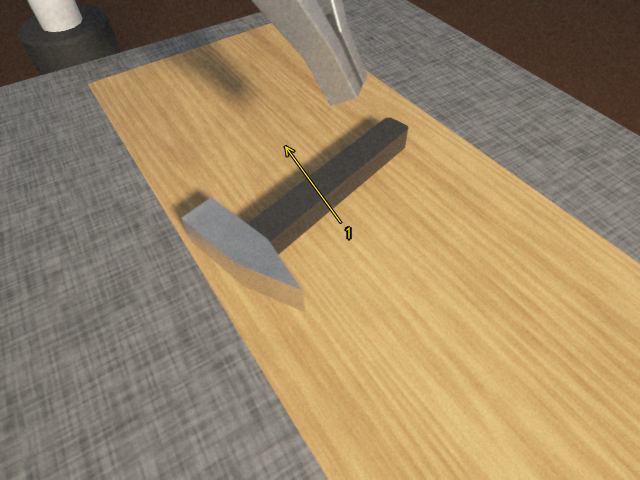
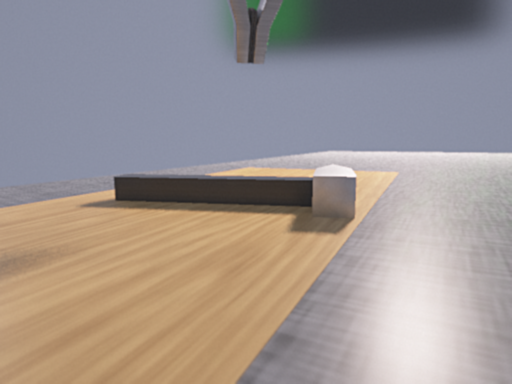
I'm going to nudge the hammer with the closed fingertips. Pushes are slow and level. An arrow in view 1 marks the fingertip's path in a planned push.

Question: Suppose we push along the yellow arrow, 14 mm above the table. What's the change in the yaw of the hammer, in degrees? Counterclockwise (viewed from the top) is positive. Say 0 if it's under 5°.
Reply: 43
